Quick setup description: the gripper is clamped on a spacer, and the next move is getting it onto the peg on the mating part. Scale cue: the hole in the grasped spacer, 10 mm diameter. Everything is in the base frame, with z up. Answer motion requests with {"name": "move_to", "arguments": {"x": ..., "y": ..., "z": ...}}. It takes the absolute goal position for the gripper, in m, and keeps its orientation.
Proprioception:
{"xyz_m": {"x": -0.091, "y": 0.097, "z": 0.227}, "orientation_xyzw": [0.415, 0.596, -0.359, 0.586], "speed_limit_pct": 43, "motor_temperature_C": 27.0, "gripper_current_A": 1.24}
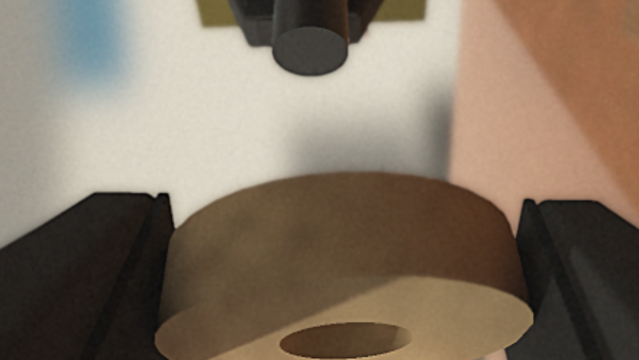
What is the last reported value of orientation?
[0.415, 0.596, -0.359, 0.586]
